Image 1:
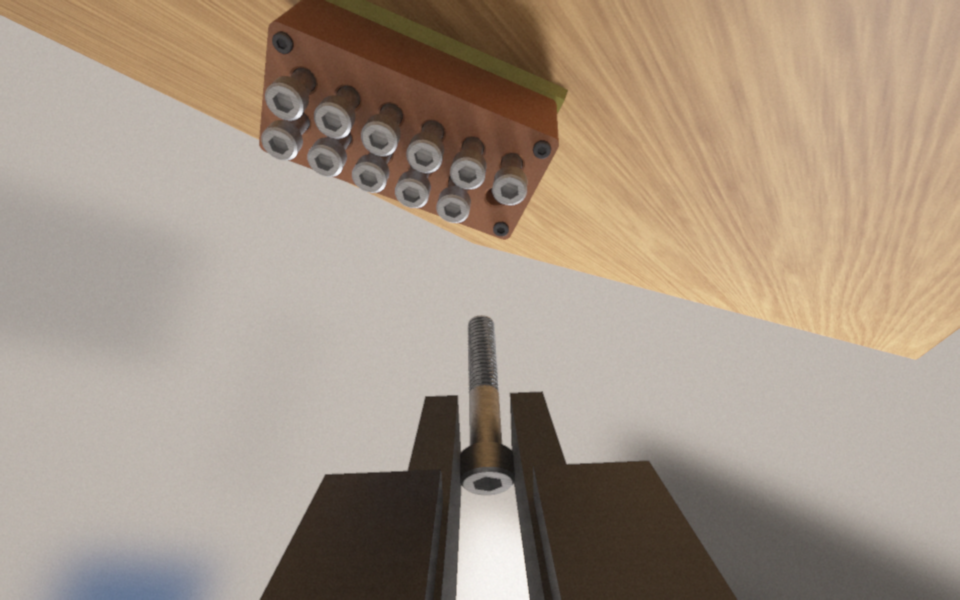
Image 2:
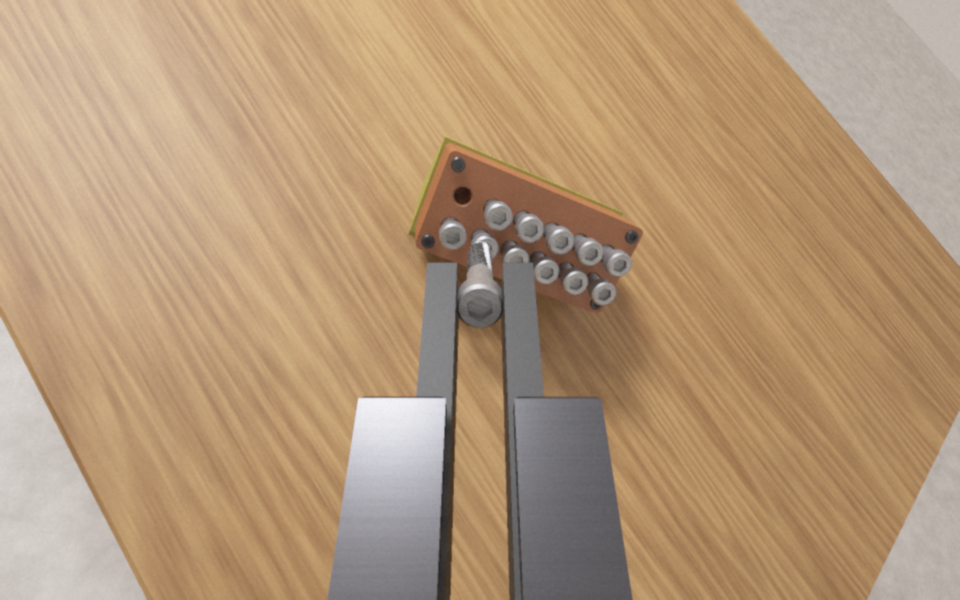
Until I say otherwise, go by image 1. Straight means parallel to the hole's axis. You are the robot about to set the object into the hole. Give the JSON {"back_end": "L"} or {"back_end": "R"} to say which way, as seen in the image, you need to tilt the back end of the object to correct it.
{"back_end": "L"}
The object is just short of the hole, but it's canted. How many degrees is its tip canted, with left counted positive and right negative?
+7°
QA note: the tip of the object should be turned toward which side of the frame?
Right
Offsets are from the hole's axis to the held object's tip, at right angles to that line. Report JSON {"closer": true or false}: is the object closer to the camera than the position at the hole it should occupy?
{"closer": true}
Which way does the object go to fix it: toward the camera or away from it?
Away from the camera, 4 mm.
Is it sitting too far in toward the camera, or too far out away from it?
Too far in toward the camera
